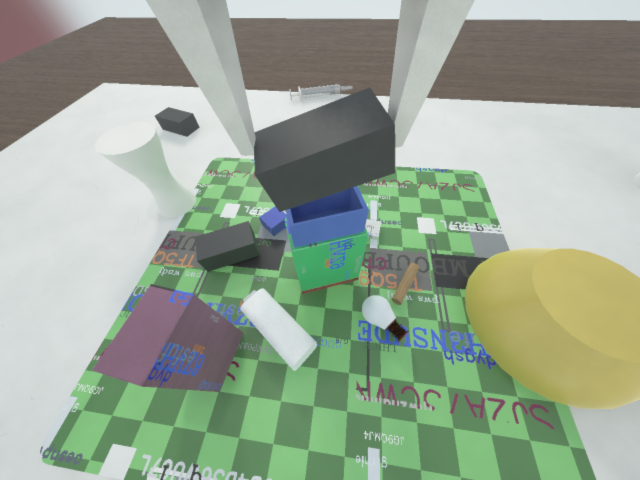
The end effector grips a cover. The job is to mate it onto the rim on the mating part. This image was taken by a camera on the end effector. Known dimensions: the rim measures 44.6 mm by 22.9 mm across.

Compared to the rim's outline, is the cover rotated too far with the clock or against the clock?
with
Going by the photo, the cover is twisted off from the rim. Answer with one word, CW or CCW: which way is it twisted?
CW
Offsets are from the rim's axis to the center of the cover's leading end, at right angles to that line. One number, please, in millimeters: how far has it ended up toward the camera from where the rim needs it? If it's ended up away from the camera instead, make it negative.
+11.8 mm
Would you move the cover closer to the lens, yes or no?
No
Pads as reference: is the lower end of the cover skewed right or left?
Right
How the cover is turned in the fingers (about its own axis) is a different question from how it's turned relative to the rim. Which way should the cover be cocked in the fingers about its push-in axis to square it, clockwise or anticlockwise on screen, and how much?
clockwise, 9°
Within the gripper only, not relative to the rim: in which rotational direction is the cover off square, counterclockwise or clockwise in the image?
Counterclockwise
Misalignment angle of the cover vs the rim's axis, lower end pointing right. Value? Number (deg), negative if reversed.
14
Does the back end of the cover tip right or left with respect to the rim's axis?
Left
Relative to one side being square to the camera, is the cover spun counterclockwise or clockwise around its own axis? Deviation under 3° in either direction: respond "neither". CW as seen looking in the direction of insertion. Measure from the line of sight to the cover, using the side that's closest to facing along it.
neither
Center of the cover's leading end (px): (329,172)
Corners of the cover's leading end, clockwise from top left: (275,171), (374,135), (395,173), (279,212)
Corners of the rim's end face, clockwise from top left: (282,196), (355,181), (368,209), (289,226)
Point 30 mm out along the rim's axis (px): (323,157)
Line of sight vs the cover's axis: 49°
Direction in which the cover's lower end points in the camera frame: [0.27, 0.51, 0.81]
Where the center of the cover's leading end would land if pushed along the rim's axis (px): (329,218)
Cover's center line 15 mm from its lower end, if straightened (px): (329,140)
